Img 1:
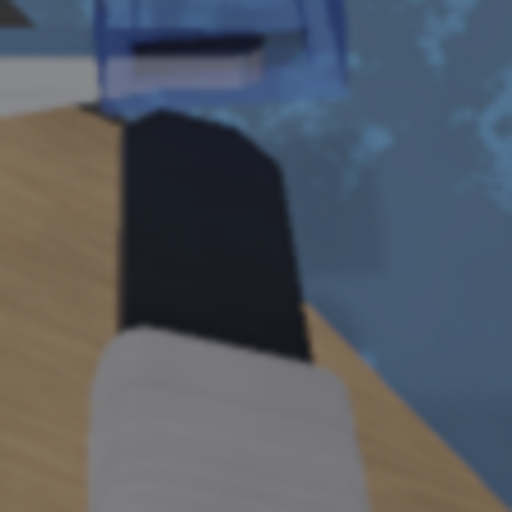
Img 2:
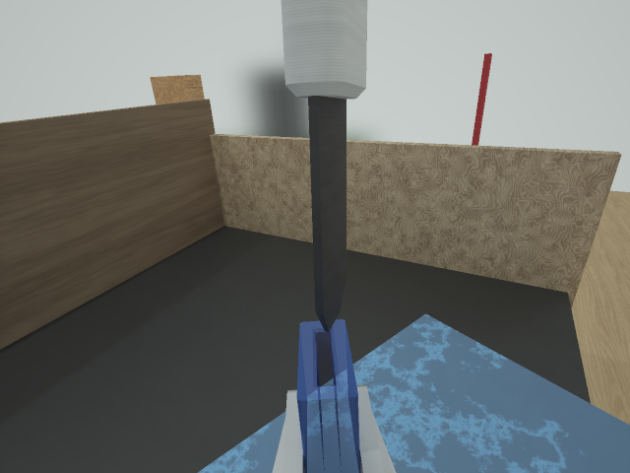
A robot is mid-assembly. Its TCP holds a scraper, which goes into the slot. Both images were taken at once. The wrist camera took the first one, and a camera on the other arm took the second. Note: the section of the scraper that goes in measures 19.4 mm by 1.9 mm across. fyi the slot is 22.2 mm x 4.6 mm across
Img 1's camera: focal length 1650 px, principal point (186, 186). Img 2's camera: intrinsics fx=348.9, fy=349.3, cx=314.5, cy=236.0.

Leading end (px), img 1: (197, 120)
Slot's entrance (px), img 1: (221, 55)
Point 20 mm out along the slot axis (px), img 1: (228, 126)
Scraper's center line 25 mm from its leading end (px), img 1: (206, 230)
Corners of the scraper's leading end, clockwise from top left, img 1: (160, 107), (236, 126), (234, 132), (158, 113)
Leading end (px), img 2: (332, 321)
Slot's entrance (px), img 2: (324, 353)
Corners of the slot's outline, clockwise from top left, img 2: (315, 330), (330, 329), (336, 382), (317, 384)
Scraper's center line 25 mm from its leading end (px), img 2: (331, 225)
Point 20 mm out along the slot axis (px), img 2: (319, 287)
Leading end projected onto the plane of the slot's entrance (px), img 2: (335, 361)
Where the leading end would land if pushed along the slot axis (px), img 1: (195, 76)
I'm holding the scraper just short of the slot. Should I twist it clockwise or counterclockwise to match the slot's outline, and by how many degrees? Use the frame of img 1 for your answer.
Counterclockwise, 21 degrees.
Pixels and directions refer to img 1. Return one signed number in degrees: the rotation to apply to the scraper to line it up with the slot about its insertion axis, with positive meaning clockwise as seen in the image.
-21
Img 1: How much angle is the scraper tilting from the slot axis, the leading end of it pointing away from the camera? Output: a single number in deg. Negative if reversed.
-2
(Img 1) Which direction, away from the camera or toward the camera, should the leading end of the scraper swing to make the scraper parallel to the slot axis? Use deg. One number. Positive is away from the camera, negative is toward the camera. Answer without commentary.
2
